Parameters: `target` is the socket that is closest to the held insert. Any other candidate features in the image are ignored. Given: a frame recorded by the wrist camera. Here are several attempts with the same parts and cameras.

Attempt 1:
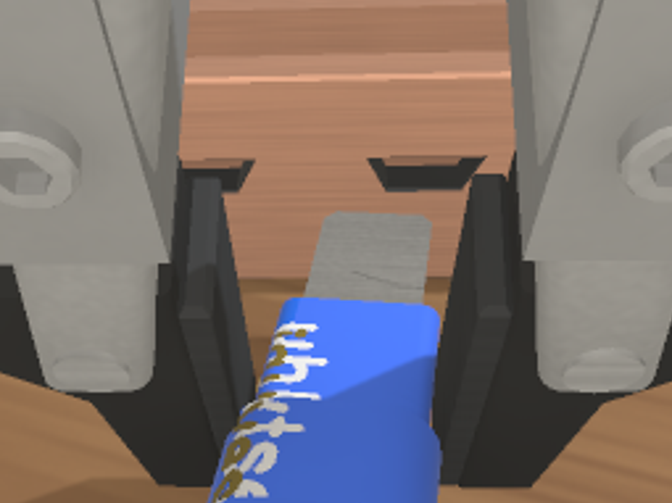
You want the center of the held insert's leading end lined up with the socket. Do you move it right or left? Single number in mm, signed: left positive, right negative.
-5.2

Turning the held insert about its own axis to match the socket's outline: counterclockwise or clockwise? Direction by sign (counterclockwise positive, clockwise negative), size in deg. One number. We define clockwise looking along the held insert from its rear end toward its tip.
0
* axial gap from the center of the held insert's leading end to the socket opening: 9.1 mm

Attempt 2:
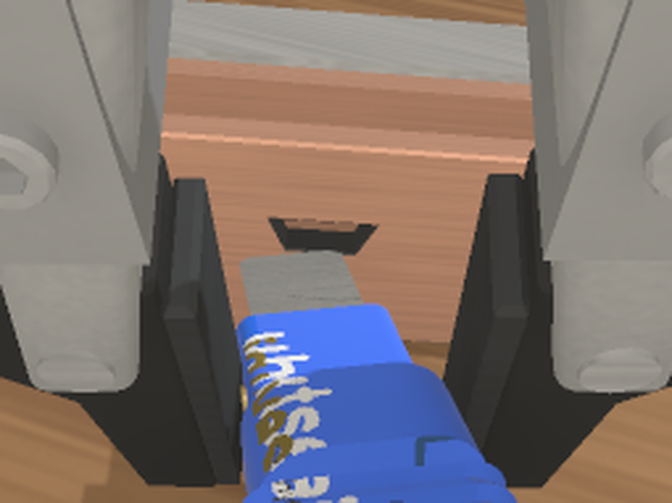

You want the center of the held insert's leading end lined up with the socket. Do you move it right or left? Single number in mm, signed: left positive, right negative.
-3.6

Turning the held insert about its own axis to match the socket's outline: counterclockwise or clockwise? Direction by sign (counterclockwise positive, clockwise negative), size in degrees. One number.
-6
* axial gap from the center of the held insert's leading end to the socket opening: 8.7 mm

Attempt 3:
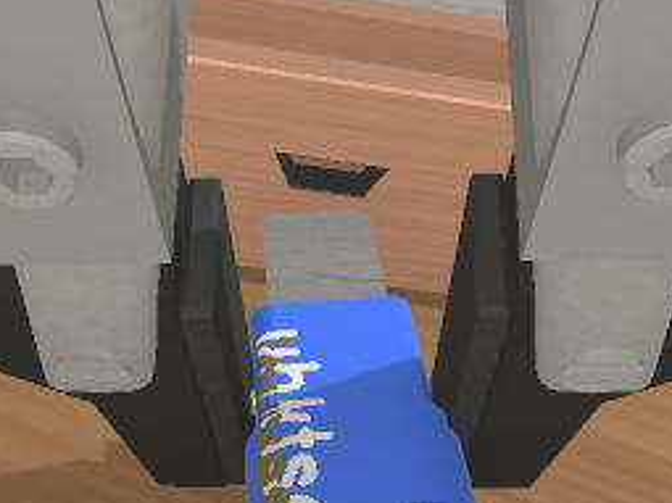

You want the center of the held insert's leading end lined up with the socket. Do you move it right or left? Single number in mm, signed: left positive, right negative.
-1.4

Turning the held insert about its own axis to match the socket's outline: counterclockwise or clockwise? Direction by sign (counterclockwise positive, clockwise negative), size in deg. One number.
-10
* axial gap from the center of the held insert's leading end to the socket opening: 11.1 mm

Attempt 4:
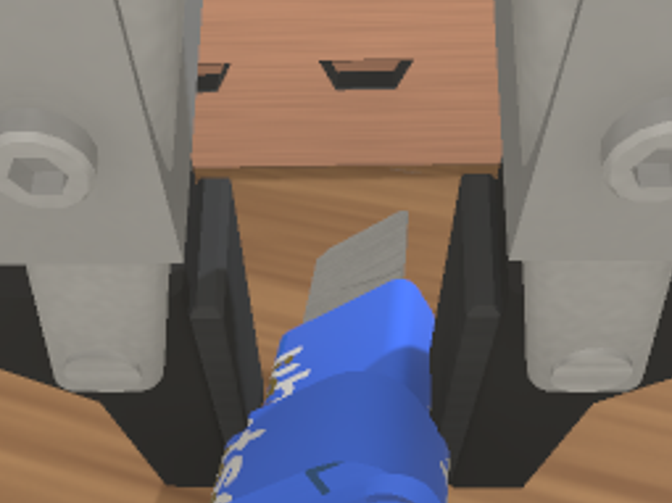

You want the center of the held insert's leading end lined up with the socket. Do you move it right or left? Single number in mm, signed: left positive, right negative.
0.0

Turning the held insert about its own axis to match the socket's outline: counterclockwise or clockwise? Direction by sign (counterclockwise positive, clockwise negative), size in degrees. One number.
-32
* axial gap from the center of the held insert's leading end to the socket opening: 43.3 mm

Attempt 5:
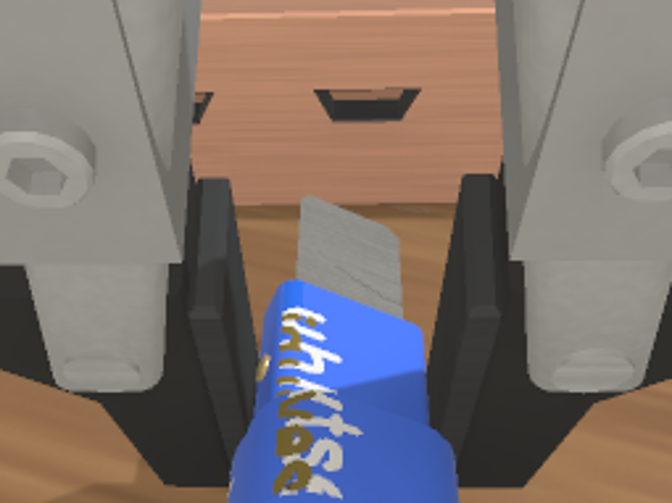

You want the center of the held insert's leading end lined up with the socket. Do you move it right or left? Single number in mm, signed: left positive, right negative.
-2.6

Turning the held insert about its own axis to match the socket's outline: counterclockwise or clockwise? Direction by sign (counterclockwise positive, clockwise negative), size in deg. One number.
25
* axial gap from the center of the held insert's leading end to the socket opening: 25.1 mm

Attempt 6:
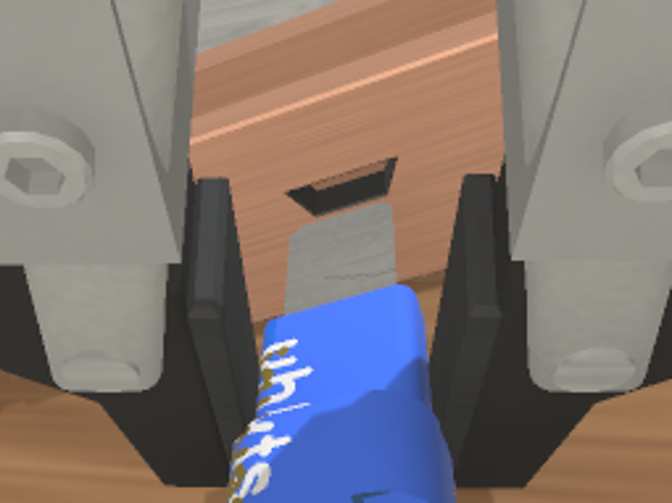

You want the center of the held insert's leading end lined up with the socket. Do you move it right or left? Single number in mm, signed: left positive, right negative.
-0.1

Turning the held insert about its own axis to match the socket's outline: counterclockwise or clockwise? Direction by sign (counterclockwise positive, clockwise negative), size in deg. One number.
0
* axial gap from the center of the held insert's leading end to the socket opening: 6.9 mm

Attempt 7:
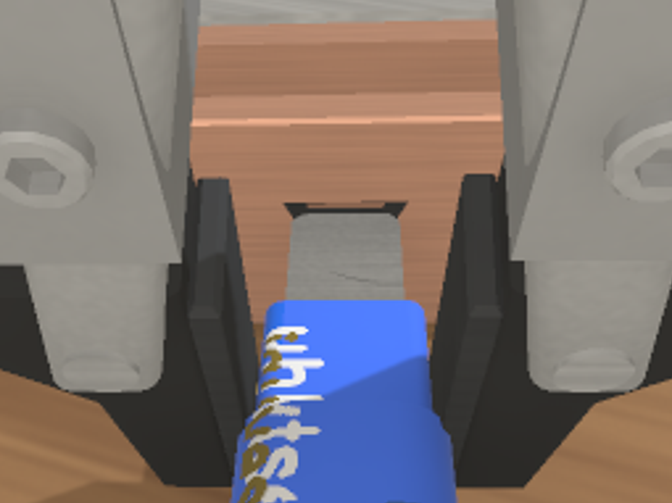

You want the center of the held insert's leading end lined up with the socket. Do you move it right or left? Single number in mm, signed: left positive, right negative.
0.0

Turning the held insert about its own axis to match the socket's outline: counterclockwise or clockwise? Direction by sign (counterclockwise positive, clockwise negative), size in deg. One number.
0
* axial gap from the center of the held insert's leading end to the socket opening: 0.7 mm

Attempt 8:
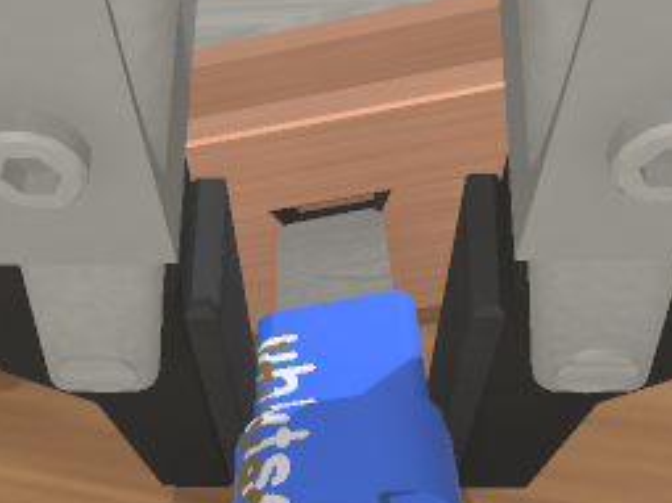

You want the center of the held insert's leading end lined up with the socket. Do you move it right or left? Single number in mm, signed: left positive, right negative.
-0.1

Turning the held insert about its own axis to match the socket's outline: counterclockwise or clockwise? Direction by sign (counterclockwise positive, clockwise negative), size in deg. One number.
0
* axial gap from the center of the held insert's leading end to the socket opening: 1.2 mm
